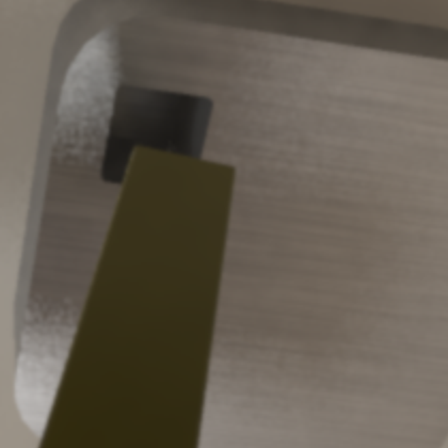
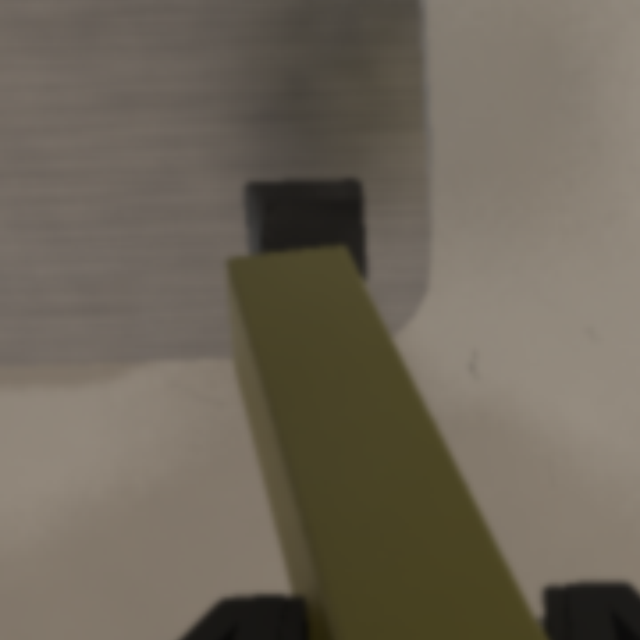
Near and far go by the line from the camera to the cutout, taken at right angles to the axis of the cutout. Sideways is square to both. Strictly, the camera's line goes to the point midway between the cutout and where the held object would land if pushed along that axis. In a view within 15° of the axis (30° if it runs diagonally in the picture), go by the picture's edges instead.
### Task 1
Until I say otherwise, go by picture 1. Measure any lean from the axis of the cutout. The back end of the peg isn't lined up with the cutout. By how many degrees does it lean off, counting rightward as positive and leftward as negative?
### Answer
-14°
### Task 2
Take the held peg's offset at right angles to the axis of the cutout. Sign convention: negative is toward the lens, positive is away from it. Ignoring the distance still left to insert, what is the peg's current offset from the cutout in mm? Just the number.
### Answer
1.4
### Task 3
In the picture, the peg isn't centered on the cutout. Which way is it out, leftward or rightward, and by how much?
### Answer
Leftward, 0.7 mm
